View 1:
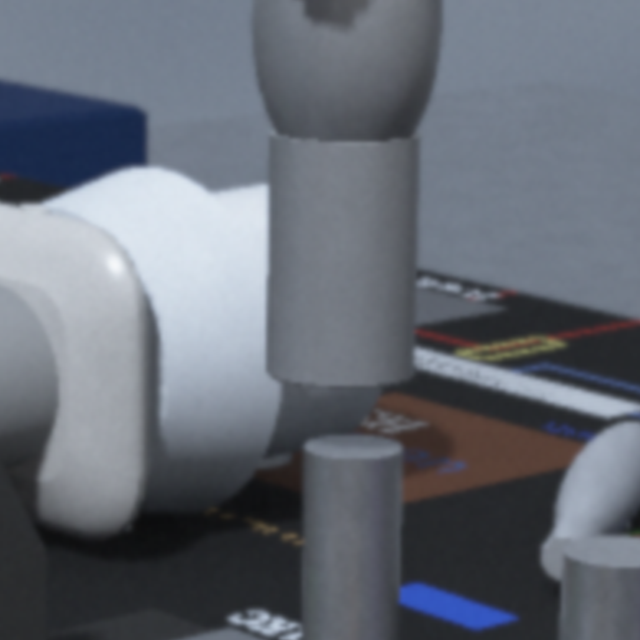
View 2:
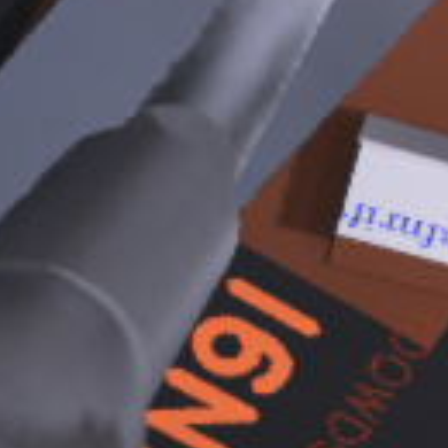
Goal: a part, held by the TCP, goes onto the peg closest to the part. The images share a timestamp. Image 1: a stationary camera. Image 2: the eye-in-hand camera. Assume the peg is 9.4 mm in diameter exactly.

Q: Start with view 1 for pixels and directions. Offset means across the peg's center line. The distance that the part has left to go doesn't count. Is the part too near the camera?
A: No
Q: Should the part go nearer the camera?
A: Yes
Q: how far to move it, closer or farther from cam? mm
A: closer, 1.4 mm
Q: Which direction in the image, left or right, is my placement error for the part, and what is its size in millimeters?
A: Left, 1.4 mm
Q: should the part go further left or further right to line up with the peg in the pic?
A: further right
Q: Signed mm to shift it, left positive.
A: -1.4 mm
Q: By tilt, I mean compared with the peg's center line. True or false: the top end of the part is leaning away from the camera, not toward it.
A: True
